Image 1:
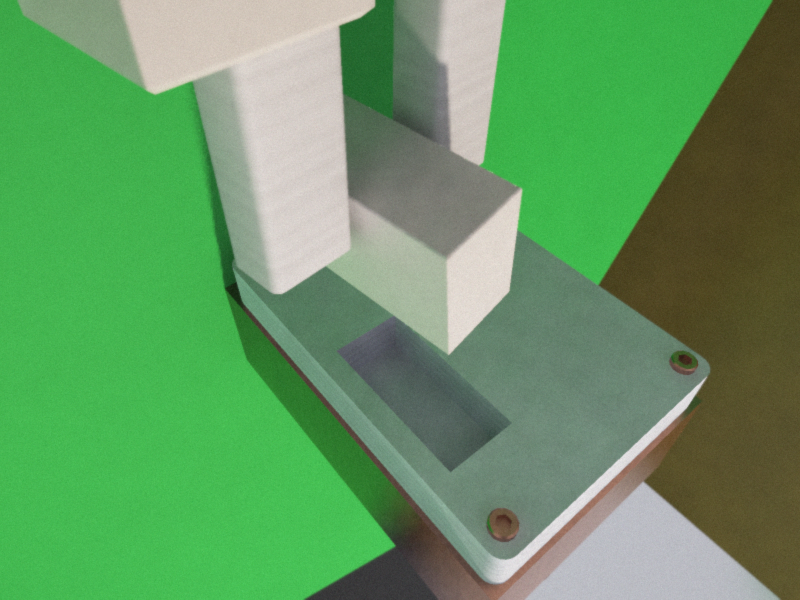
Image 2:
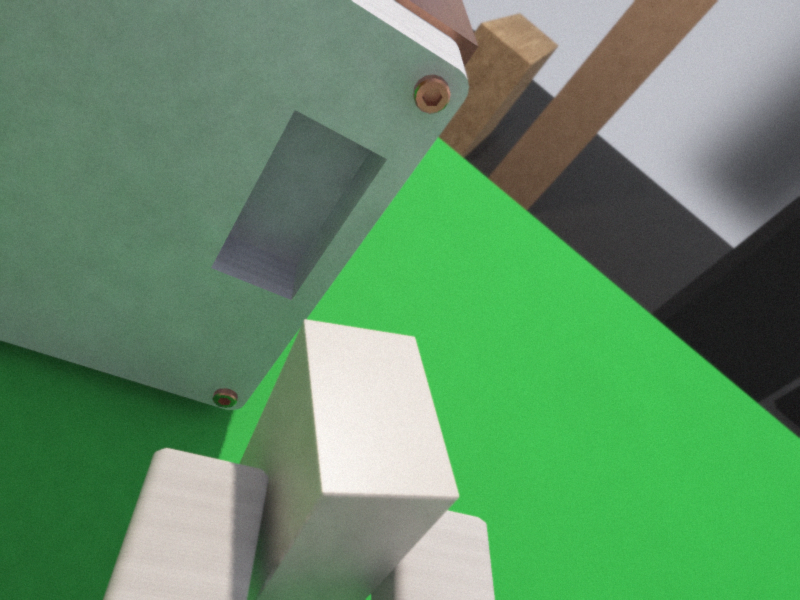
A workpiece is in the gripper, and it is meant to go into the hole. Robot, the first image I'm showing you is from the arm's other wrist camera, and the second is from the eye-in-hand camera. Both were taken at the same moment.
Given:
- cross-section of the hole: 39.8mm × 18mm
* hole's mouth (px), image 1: (419, 385)
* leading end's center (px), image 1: (392, 263)
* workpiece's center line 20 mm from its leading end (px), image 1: (379, 174)
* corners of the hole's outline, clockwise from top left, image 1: (336, 350), (395, 314), (512, 423), (450, 472)
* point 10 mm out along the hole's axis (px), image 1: (421, 358)
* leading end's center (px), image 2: (314, 413)
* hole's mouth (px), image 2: (293, 217)
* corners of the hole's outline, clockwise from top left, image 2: (294, 109), (387, 159), (291, 300), (210, 267)
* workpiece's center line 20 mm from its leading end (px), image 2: (329, 551)
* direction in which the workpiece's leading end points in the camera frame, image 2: [-0.19, -0.70, 0.69]
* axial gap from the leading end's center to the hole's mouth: 42.8 mm
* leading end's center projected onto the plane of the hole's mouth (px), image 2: (329, 233)
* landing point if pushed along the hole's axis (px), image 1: (393, 404)
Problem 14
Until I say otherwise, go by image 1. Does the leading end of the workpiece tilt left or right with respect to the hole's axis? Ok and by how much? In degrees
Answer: right, 4°
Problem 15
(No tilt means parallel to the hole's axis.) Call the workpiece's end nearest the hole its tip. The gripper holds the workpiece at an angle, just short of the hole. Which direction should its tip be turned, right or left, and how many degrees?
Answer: Left, 4 degrees
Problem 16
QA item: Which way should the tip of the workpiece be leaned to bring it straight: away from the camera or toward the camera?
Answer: The tip should be leaned 8° toward the camera.
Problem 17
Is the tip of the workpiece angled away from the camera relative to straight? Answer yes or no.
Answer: yes
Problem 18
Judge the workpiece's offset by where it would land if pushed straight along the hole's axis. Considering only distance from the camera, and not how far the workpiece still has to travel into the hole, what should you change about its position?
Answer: Move it farther from the camera
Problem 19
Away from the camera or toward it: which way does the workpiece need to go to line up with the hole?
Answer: away
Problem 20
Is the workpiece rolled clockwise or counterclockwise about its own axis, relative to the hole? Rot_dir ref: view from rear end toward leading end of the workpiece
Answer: counterclockwise
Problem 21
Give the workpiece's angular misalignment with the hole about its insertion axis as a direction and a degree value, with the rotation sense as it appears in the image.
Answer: anticlockwise 8 deg
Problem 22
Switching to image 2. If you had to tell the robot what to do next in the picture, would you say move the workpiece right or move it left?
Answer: I'd say move it left.
